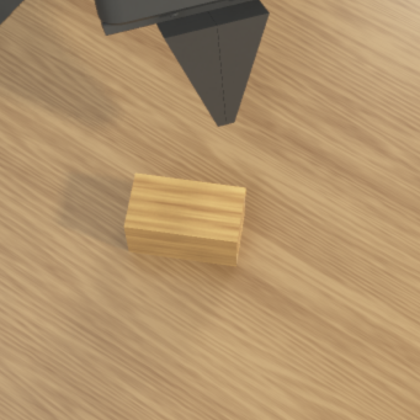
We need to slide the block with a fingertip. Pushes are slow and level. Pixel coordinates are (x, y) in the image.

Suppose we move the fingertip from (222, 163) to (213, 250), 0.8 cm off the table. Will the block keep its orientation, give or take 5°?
No
